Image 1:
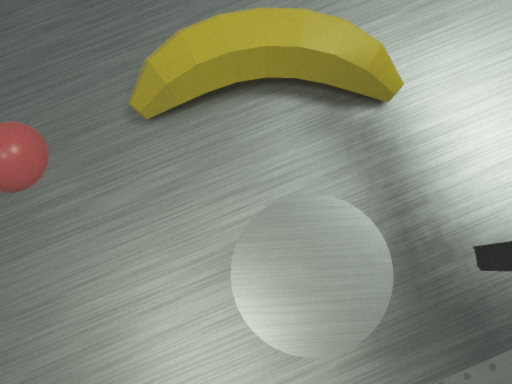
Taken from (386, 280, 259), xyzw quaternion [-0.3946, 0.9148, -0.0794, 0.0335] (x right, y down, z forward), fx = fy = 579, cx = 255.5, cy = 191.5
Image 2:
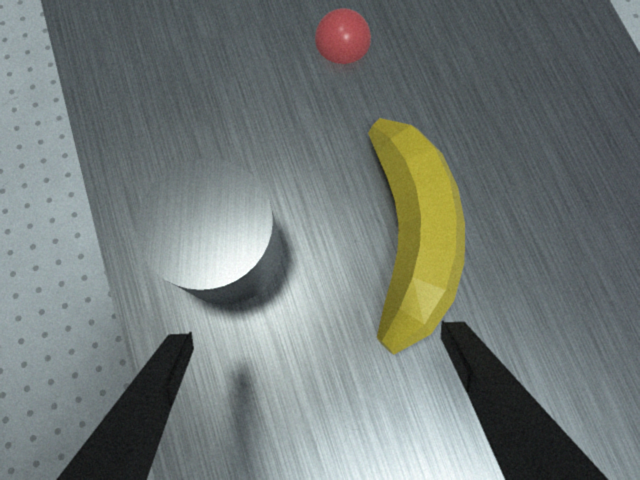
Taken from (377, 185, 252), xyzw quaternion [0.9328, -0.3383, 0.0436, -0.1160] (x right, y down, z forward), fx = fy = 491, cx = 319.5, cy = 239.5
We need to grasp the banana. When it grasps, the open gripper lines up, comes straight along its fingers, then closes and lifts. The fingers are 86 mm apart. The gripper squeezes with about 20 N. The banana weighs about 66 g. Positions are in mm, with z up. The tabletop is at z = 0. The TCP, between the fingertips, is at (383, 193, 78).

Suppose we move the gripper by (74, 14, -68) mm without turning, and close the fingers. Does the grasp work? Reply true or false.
true

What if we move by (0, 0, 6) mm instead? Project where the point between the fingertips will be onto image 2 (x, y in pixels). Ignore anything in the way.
(317, 333)

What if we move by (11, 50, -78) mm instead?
(273, 255)

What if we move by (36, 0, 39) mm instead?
(415, 242)

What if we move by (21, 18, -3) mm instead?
(330, 259)
